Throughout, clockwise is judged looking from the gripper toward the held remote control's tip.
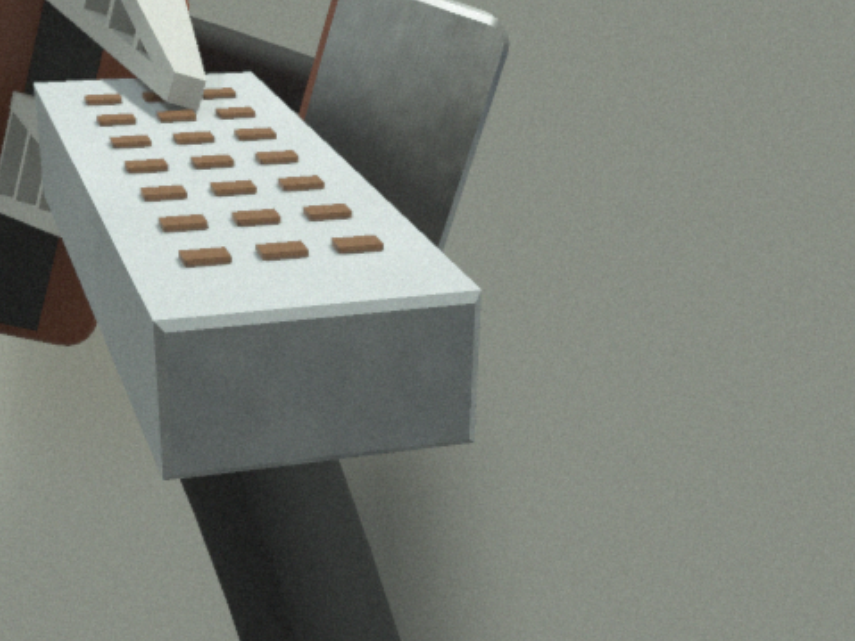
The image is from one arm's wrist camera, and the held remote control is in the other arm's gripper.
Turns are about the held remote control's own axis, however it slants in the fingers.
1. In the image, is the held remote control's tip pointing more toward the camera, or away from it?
toward
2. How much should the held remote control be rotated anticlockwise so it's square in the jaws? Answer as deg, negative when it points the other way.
18
